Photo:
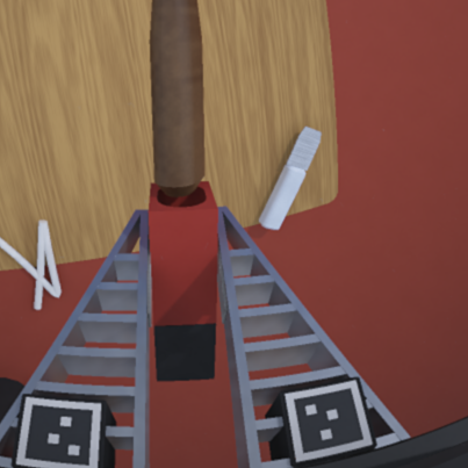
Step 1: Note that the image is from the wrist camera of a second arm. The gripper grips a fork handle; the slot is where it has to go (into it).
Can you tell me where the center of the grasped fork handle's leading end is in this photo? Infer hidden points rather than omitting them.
[180, 190]

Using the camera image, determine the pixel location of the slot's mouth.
[181, 195]

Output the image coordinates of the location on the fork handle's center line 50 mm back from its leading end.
[175, 9]

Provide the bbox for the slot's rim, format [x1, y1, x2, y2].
[157, 184, 206, 207]

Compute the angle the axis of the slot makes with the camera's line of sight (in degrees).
69.6°

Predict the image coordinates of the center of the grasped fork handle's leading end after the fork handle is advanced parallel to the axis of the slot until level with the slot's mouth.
[180, 191]

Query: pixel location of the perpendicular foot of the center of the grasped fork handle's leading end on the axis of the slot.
[181, 194]

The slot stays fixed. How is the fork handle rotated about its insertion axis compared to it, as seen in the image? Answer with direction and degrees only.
clockwise 28.3 degrees

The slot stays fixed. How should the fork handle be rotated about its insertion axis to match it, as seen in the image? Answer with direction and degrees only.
counterclockwise 28.3 degrees

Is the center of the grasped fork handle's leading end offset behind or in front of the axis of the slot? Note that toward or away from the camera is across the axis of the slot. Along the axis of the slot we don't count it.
behind

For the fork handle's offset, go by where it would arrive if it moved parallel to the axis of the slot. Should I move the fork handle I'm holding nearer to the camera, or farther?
I should move it nearer.

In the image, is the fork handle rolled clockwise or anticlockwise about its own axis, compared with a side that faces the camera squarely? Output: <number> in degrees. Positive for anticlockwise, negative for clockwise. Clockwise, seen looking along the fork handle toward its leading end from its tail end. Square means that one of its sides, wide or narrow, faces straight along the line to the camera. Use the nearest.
-26.3
